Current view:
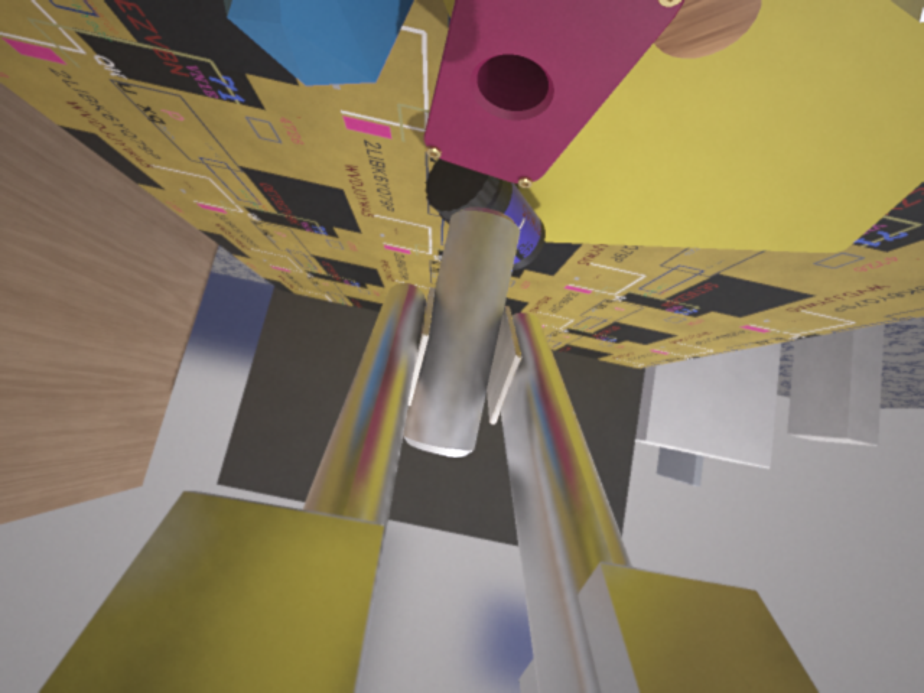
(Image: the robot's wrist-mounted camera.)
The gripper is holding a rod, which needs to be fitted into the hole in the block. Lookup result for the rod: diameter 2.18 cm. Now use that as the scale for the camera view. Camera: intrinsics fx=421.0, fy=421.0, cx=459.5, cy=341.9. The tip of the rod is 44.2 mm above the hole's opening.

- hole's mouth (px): (511, 90)
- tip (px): (486, 220)
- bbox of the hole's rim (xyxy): [475, 59, 547, 116]
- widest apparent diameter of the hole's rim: 72 px
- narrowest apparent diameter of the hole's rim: 55 px
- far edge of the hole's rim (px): (506, 115)
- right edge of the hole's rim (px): (546, 97)
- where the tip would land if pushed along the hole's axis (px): (513, 94)
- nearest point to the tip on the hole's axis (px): (484, 217)
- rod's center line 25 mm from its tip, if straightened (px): (470, 297)
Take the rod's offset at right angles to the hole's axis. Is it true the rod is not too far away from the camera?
No
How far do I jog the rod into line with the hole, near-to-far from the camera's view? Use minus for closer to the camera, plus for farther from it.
-1.6 mm
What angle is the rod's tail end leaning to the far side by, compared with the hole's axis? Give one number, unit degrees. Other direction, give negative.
5
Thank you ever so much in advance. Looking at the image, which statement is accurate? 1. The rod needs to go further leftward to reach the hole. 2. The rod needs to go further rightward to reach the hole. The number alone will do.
1
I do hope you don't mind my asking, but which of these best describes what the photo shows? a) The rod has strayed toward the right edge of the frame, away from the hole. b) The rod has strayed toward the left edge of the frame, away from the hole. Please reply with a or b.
a
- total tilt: 5°
